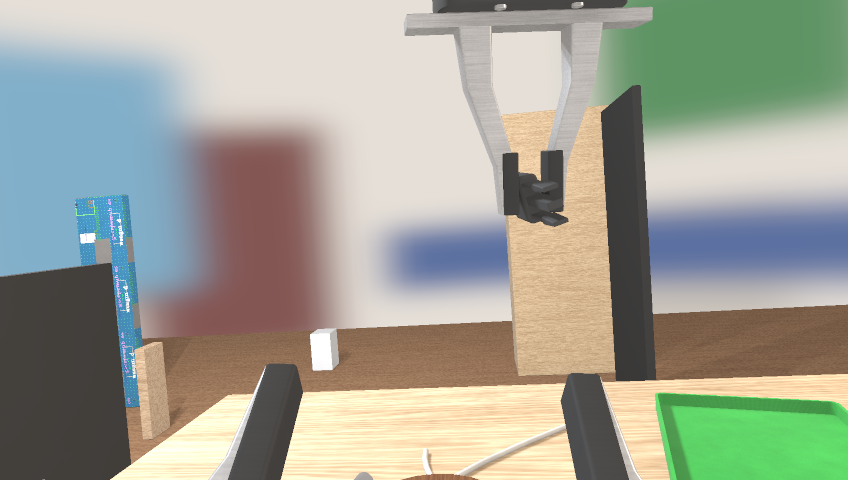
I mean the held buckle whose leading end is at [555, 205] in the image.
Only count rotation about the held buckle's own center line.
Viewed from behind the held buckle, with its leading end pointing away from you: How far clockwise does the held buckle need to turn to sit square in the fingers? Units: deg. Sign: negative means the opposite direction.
-16
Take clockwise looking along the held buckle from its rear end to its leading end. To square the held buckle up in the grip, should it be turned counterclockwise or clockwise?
counterclockwise
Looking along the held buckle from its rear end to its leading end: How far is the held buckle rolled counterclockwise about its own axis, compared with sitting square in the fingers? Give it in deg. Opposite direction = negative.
-16
